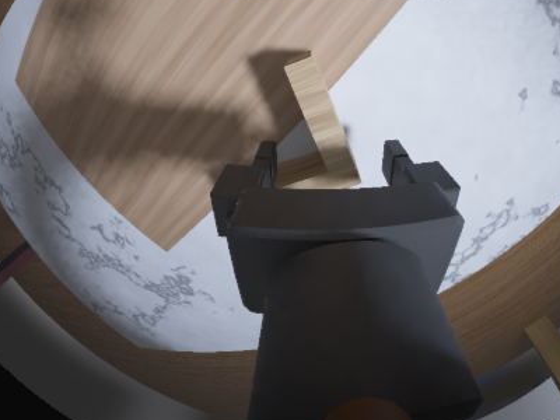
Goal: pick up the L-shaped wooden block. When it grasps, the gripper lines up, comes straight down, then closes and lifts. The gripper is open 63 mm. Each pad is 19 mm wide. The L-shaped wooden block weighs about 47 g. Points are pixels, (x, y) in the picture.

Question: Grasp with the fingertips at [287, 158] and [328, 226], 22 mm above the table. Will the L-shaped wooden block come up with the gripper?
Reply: Yes
